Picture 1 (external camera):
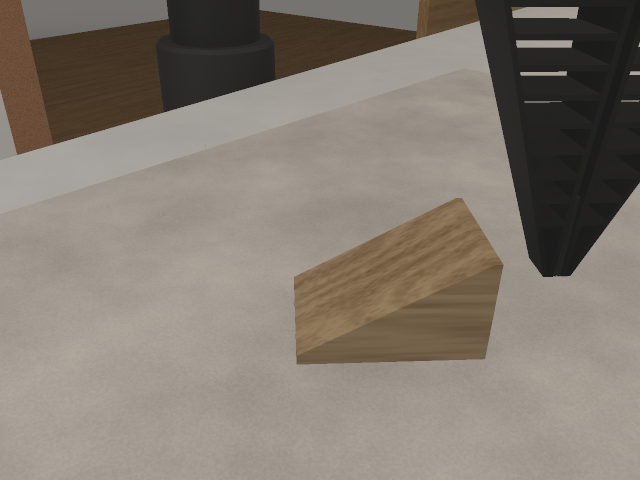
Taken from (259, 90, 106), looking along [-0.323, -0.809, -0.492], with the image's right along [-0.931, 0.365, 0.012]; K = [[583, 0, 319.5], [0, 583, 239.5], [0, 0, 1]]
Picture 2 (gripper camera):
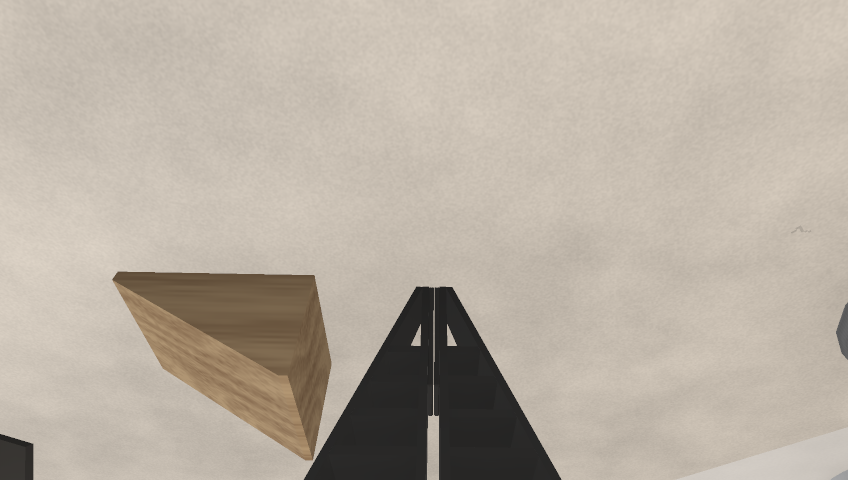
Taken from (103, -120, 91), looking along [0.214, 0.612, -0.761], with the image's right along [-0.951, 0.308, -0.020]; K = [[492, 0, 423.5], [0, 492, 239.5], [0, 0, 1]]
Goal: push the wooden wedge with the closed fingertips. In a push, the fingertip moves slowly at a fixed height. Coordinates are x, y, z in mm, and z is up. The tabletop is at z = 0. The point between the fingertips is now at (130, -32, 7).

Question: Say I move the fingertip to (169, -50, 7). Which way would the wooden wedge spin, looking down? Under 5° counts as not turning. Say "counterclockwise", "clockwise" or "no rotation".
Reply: counterclockwise

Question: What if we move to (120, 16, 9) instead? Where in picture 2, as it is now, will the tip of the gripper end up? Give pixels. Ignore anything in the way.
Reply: (513, 404)

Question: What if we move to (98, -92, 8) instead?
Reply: (518, 29)
